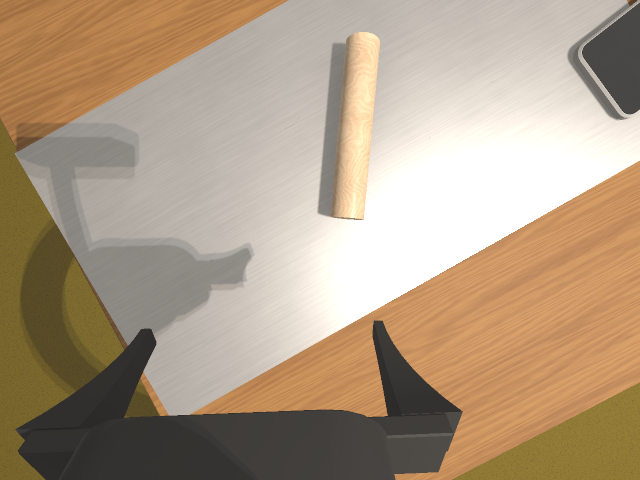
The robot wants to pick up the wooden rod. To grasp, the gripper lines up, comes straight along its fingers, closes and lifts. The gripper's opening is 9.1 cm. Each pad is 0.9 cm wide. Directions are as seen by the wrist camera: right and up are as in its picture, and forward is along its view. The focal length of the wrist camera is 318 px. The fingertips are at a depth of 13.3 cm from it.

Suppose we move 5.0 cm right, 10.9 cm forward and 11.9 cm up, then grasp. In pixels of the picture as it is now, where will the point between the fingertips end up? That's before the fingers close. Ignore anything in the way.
(355, 133)

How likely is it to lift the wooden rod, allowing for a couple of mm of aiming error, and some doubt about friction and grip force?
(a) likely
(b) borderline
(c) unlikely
a
